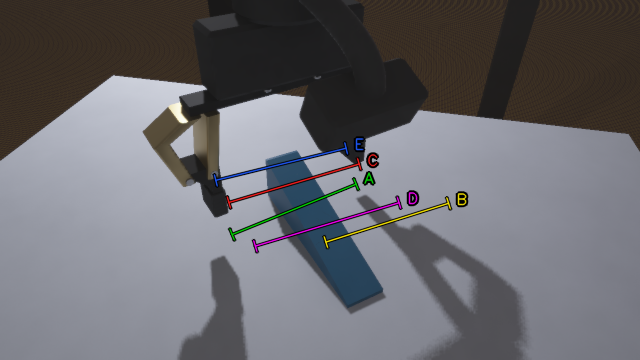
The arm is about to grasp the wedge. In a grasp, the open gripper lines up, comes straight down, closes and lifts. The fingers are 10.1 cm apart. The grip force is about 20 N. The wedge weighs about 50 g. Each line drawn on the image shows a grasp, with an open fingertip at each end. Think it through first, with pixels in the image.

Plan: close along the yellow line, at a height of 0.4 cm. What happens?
Open fingertips: [325, 242] and [448, 203]
Way in: a finger hits the wedge at [308, 219].
Answer: A finger hits the wedge on the way in.
